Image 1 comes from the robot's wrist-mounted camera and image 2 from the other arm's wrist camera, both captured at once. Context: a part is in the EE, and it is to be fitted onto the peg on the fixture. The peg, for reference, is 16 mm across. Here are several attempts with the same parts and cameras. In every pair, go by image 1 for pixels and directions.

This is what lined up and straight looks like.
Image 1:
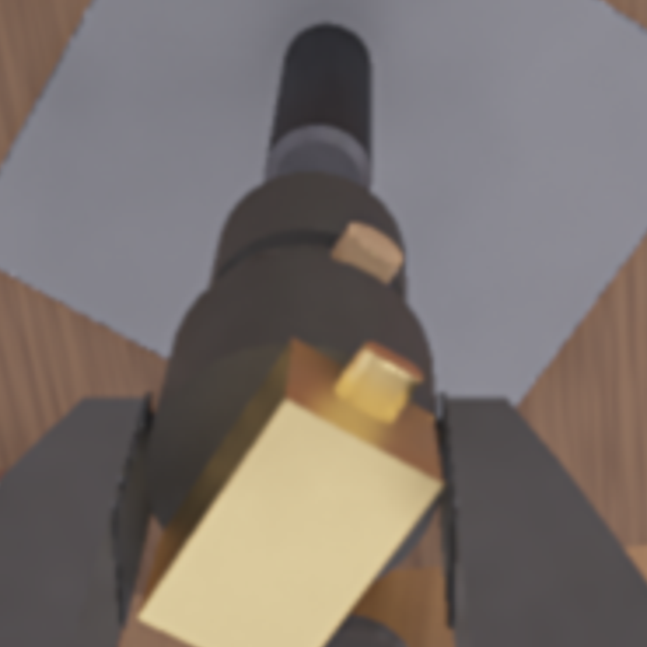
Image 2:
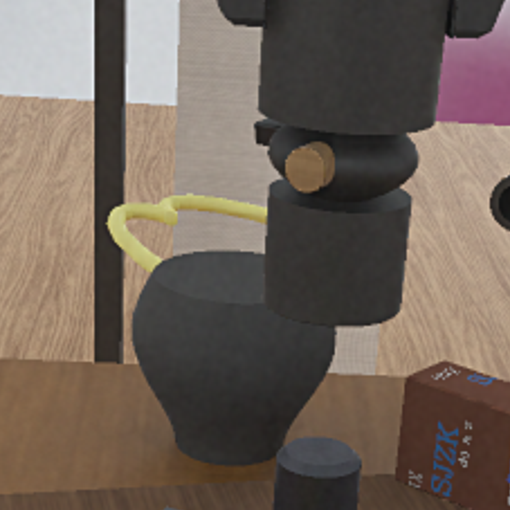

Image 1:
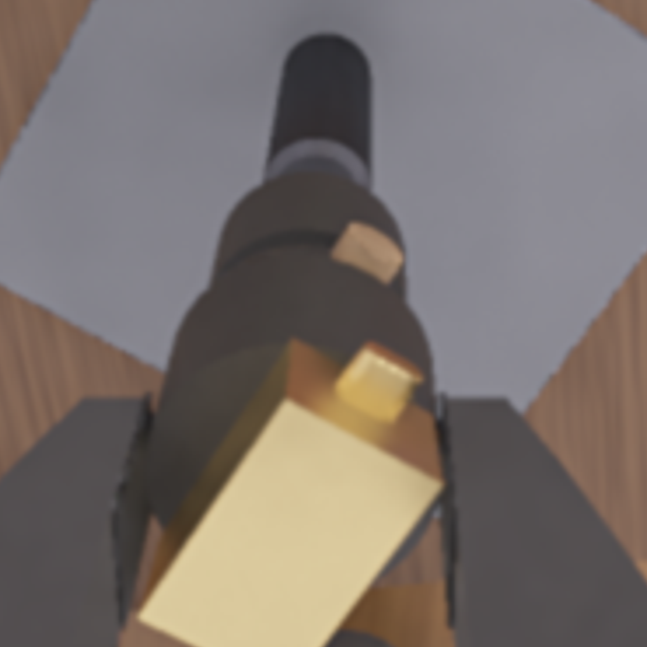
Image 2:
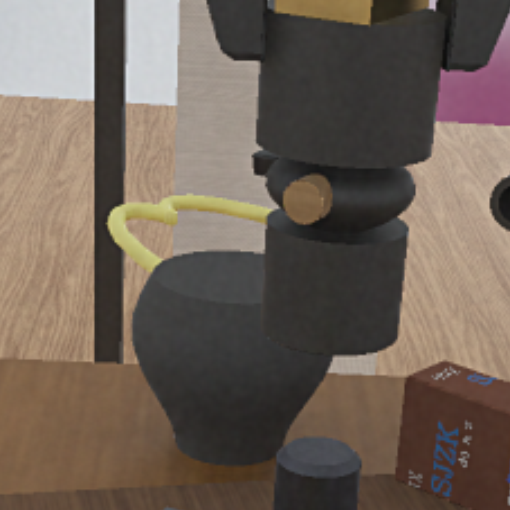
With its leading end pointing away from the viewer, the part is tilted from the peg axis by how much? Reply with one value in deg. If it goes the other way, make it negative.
0

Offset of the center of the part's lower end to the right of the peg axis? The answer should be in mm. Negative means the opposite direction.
0

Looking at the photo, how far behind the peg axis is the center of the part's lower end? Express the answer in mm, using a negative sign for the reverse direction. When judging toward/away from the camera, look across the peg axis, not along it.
0

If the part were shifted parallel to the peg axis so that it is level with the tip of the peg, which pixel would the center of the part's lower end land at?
(316, 194)

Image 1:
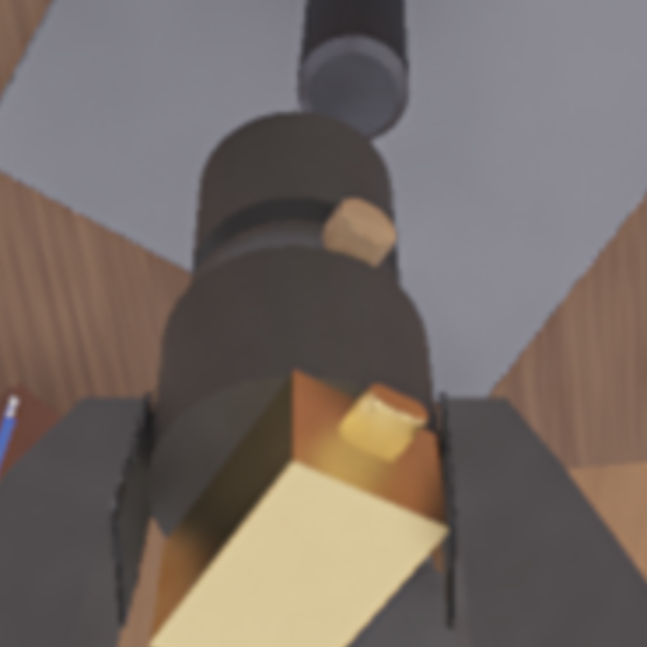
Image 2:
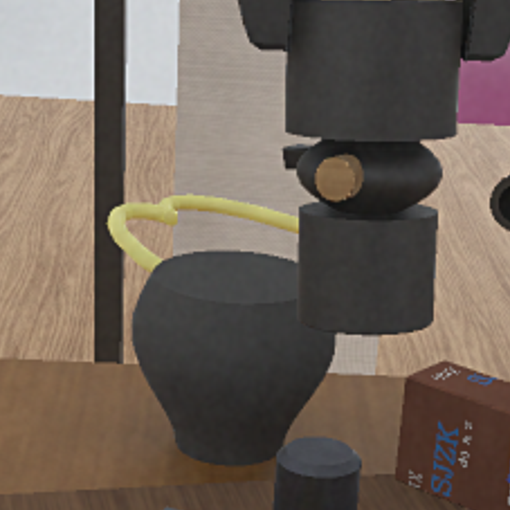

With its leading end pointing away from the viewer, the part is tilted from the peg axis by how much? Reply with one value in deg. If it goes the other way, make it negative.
-7

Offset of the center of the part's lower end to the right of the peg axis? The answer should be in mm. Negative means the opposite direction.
-7

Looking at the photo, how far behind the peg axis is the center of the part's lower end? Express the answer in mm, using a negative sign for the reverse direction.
4

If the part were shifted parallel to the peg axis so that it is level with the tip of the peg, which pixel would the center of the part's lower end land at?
(302, 119)

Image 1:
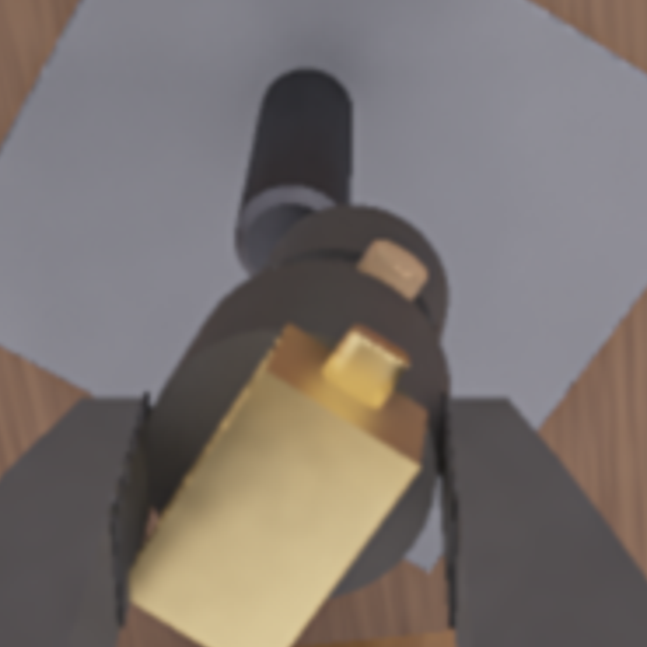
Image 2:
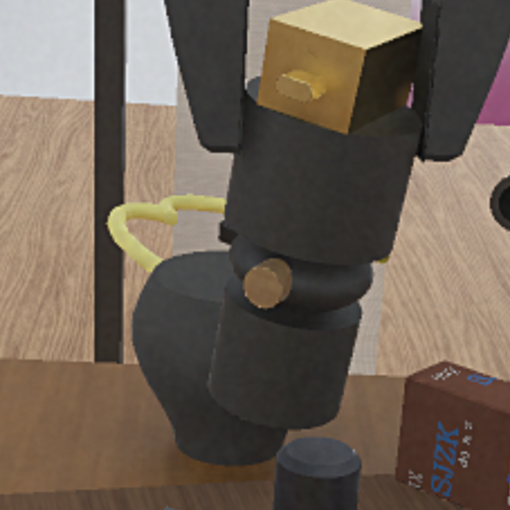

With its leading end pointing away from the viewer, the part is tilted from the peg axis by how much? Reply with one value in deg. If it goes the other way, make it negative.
5

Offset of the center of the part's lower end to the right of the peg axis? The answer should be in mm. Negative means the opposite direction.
9

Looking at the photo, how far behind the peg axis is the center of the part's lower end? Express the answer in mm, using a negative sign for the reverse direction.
2

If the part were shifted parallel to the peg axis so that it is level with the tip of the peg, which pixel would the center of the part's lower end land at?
(356, 265)

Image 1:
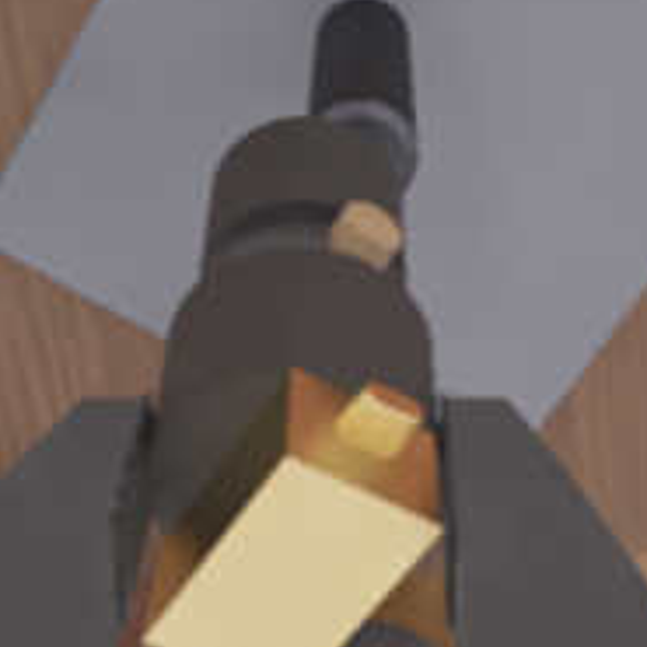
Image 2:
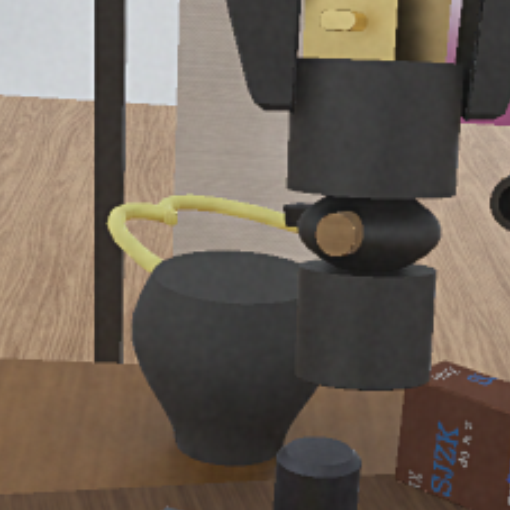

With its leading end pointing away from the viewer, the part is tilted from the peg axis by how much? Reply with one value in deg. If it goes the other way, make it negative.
-10

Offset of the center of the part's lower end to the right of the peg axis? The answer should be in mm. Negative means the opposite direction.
-7

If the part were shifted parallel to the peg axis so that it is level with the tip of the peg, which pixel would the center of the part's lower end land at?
(310, 159)
